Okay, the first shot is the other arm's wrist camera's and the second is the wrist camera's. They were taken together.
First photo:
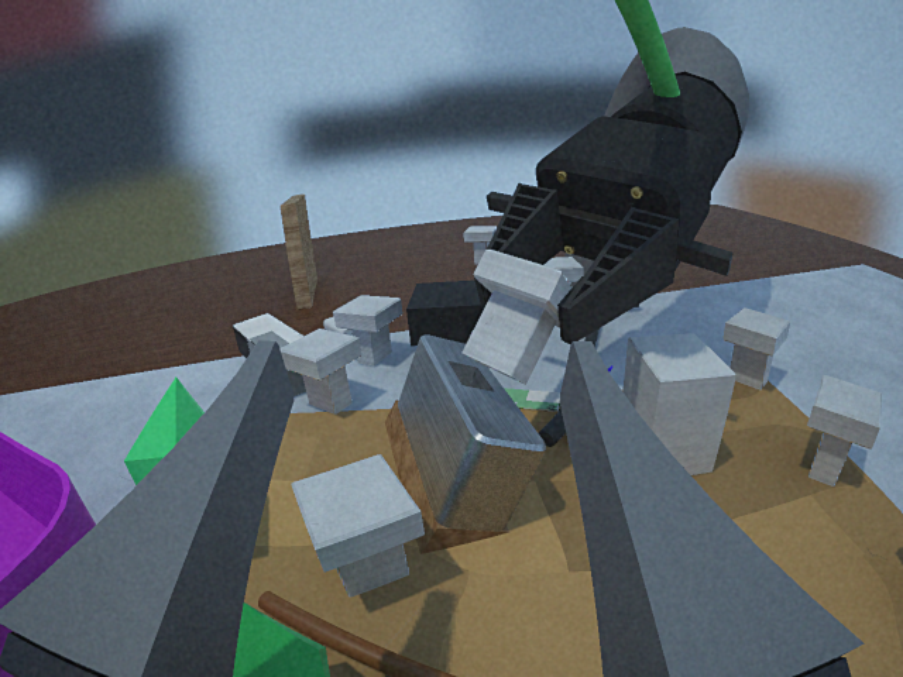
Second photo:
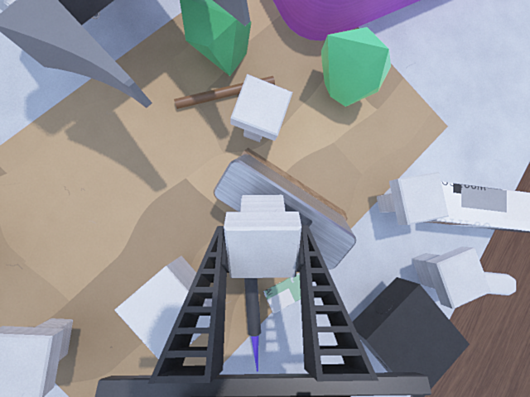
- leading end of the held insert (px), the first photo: (493, 369)
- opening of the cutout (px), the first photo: (470, 375)
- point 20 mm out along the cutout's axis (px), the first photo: (488, 329)
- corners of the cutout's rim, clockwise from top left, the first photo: (447, 360), (477, 367), (495, 392), (462, 385)
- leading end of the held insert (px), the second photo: (262, 205)
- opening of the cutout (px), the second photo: (290, 220)
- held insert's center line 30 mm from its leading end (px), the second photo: (262, 245)
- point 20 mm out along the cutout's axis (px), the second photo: (291, 233)
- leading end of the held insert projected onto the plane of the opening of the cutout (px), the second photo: (264, 199)
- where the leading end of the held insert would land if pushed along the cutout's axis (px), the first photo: (481, 399)
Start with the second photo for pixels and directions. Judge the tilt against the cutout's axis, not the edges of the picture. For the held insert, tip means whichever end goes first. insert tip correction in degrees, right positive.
7.8
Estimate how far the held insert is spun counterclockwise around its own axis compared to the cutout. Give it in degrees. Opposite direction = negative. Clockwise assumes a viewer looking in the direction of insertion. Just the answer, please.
+32.0
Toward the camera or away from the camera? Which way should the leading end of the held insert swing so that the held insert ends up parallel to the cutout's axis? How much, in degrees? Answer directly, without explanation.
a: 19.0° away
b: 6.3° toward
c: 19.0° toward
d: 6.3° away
a
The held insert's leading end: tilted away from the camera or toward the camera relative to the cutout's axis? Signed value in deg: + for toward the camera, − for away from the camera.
+19.0
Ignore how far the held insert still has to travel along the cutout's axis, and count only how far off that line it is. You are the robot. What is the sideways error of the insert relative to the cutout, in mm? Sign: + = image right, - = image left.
-17 mm
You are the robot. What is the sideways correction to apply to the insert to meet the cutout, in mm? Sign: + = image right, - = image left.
+17 mm
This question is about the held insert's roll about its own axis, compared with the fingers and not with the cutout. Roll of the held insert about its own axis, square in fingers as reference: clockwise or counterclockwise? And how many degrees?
0.0°
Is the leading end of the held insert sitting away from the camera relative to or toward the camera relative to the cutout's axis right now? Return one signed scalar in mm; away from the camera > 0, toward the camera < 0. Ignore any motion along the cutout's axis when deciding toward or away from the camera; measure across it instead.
-10
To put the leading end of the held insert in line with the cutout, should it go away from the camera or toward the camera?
away
